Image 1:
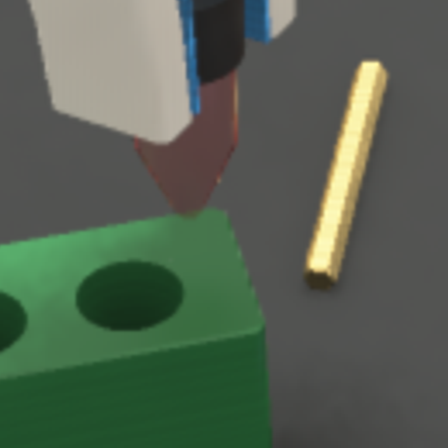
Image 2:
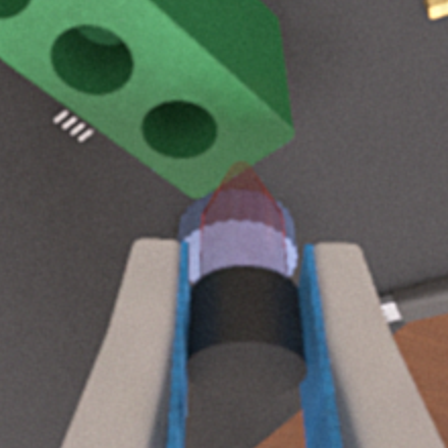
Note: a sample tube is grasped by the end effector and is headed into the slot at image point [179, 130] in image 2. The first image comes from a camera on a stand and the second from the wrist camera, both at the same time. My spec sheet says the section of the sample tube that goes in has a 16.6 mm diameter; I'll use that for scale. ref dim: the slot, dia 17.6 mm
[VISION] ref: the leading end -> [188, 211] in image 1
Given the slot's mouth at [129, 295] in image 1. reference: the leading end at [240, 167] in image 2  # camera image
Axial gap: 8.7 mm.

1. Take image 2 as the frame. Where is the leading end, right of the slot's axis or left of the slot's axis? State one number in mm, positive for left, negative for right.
-14.0

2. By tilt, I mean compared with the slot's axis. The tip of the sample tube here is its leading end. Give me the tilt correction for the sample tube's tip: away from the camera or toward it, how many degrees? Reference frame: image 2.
Away from the camera, 2.1°

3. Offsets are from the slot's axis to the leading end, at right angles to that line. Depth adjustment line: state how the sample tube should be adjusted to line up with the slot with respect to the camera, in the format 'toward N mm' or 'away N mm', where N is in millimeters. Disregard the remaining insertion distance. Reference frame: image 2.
toward 2.9 mm
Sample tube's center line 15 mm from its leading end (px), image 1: [185, 138]
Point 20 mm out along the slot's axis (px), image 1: [120, 197]
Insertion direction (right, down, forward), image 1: [0.08, 0.82, 0.57]
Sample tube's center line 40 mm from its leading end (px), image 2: [244, 333]
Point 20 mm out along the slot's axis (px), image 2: [174, 193]
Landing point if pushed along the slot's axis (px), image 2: [240, 141]
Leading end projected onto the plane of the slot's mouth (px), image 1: [191, 252]

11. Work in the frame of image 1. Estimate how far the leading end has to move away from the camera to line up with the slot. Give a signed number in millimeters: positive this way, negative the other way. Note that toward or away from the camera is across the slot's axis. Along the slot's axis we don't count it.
-9.5
